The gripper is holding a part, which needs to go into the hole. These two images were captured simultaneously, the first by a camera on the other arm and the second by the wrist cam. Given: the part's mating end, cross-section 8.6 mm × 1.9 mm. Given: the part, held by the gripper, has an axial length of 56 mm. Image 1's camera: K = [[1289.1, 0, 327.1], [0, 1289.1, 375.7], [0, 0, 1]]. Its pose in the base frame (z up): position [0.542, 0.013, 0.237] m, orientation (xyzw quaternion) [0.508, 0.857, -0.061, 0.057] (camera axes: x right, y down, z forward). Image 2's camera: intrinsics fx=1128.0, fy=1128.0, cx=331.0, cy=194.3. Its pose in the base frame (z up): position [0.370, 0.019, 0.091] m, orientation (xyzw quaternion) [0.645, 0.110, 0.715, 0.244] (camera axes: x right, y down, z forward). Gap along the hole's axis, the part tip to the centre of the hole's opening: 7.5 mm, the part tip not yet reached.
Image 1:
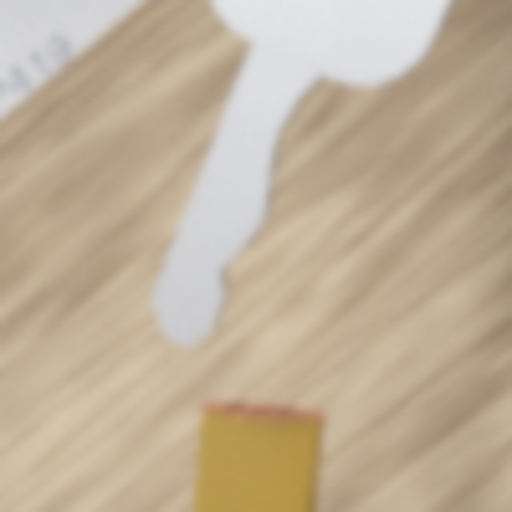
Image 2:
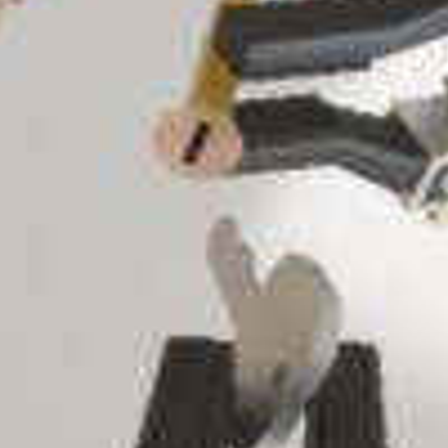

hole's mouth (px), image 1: (264, 411)
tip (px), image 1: (179, 341)
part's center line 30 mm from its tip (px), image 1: (288, 75)
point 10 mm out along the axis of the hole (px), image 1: (272, 322)
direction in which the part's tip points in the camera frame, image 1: [-0.39, 0.87, 0.29]
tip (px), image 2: (219, 226)
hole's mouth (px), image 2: (196, 143)
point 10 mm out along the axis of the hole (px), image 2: (187, 177)
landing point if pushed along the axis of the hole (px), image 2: (225, 200)
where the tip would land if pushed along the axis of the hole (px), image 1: (174, 411)
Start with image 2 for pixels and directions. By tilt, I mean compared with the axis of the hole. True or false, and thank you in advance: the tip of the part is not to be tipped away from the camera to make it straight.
True
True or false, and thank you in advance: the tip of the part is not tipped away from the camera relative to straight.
False
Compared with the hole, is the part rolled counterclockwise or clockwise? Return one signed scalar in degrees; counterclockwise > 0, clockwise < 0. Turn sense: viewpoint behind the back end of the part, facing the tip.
-5
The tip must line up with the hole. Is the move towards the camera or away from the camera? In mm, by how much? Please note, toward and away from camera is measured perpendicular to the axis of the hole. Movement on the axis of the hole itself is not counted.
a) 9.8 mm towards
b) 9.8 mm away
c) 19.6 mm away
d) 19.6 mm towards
a
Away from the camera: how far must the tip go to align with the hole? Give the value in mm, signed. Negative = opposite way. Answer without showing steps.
-9.8
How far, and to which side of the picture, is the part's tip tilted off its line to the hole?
14° to the left
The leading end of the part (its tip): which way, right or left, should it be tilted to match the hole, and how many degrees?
Right, 14°
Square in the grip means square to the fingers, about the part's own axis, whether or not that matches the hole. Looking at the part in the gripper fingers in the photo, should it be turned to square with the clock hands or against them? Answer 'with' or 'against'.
against
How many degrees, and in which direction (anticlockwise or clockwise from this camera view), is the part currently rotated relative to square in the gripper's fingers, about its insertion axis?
28°, clockwise
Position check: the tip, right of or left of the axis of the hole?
right
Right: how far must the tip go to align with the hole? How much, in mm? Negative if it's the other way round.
-6.8
